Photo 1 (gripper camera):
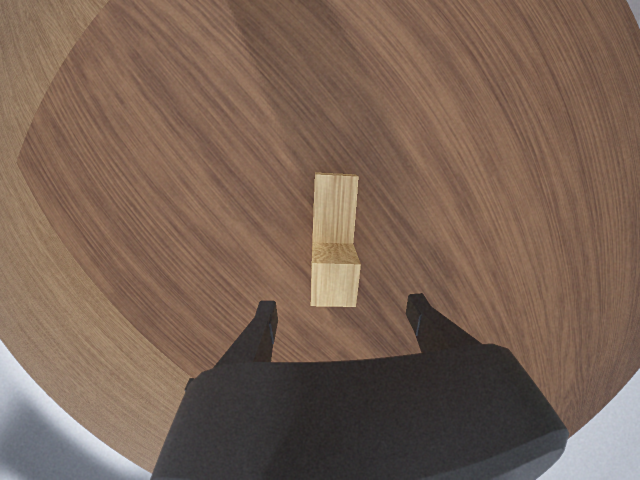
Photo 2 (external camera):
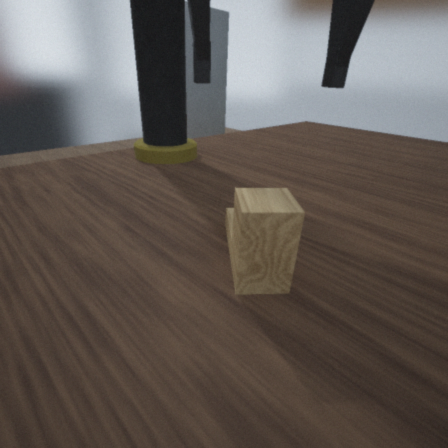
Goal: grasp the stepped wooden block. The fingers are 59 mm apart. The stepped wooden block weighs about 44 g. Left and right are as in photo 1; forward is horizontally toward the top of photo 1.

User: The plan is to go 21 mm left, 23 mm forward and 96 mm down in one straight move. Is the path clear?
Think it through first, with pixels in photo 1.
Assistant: Path of the gripper's tip: [343, 309] to [302, 208]
Height above the table: 105 mm to 9 mm
After 95 mm, a finger hits the stepped wooden block at [354, 217].
Answer: No.
